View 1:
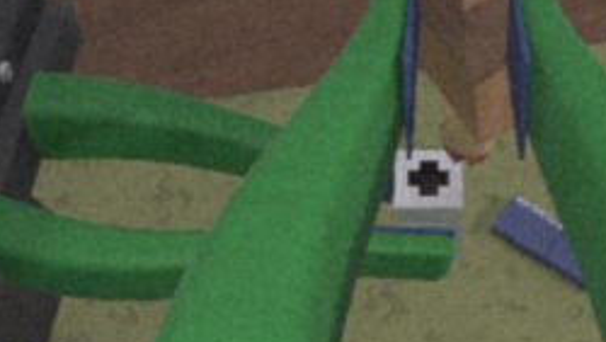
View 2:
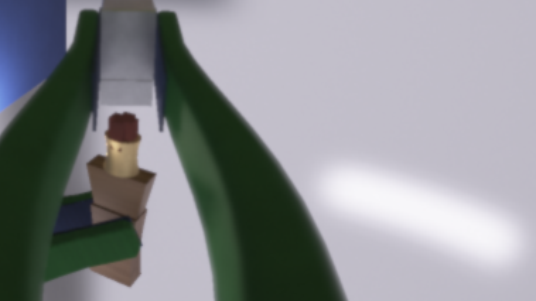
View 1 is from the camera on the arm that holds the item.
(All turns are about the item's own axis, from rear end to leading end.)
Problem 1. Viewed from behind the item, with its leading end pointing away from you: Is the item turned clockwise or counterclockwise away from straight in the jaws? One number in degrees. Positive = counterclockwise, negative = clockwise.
30

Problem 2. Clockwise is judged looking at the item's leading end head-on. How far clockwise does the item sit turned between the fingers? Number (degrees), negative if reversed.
30

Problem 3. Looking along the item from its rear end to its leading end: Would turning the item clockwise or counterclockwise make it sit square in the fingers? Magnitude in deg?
Clockwise, 30°

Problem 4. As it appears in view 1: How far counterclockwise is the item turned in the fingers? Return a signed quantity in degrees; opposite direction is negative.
30
